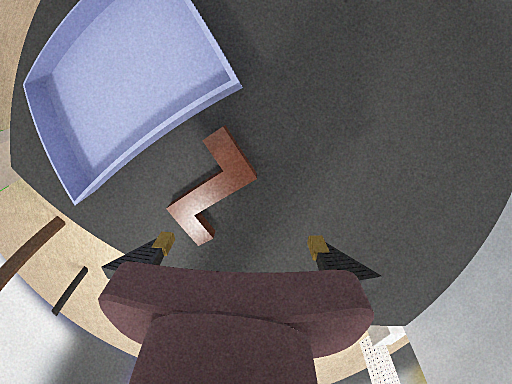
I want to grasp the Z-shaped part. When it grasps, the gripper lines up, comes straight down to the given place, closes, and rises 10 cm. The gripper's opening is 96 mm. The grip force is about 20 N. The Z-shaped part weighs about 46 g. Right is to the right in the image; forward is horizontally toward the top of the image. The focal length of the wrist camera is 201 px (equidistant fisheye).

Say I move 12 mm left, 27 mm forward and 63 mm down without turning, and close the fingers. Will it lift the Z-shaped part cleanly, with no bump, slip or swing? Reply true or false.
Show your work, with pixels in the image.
Open fingertips: (181, 173) and (283, 174)
Their height above the table: 9 mm
Way in: clear.
The fingers overlap it by 5 mm from their tips.
Width at the pads: 29 mm
Once gripped, the pads press on it about 25° from head-on.
Weight: about 46 g
Center of mass: (209, 191), 33 mm horizontally from the middle of where it's gripped
The pads can hold that.
Answer: true

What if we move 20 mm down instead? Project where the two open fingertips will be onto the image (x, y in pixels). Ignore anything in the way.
(182, 221) and (302, 224)

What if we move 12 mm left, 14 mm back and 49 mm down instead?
(183, 217) and (282, 219)
